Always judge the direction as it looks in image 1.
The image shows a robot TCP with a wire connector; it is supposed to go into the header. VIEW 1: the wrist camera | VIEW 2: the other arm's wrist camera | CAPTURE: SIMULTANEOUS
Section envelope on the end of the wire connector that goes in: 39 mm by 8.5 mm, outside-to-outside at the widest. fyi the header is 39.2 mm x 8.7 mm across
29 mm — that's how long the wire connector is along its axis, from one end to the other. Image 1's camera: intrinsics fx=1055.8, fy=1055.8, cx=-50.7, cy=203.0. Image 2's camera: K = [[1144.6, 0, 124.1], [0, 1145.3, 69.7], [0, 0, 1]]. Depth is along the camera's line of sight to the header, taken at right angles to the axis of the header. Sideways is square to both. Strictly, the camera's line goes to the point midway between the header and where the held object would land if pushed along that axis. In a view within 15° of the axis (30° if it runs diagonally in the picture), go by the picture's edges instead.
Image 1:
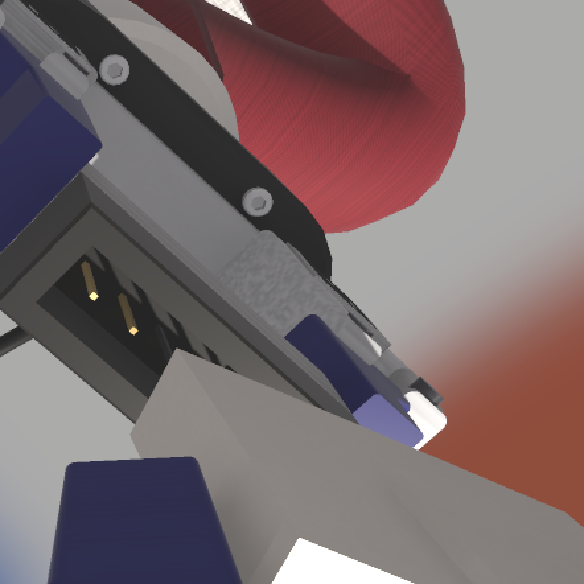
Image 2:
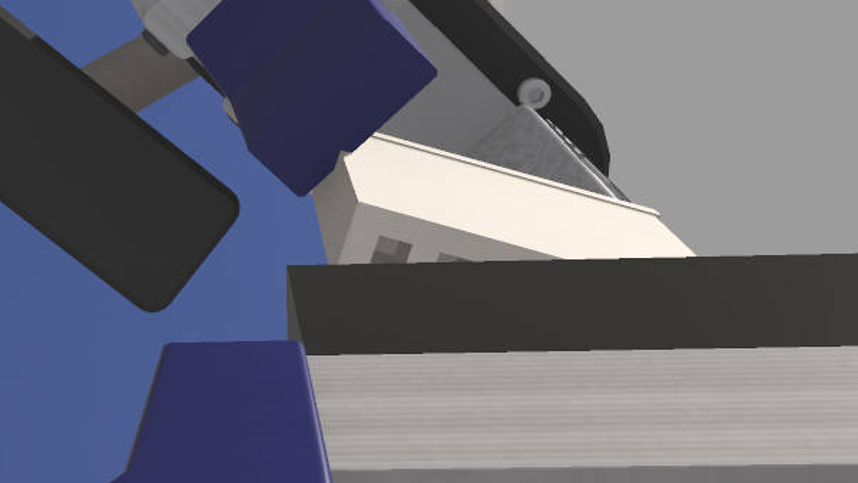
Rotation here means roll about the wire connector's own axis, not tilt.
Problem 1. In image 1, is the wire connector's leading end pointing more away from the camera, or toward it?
away

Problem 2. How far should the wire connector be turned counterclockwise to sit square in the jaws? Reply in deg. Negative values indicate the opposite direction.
28.8
